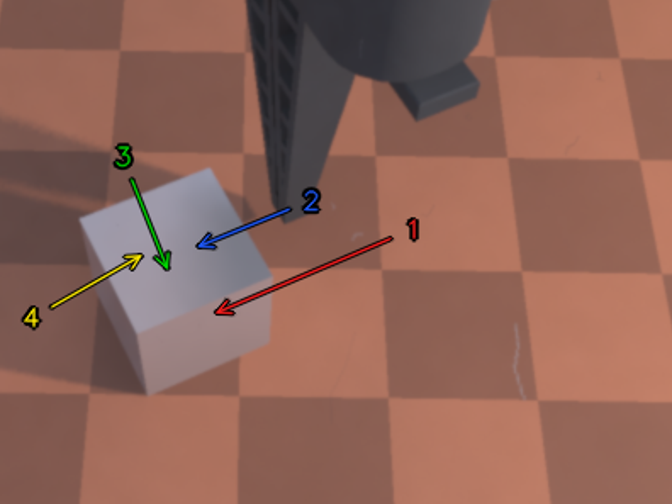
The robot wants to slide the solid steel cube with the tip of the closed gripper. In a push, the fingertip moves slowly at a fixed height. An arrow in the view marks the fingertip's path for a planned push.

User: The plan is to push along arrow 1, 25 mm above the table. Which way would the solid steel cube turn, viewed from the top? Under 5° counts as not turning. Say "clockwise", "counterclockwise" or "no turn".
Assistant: clockwise
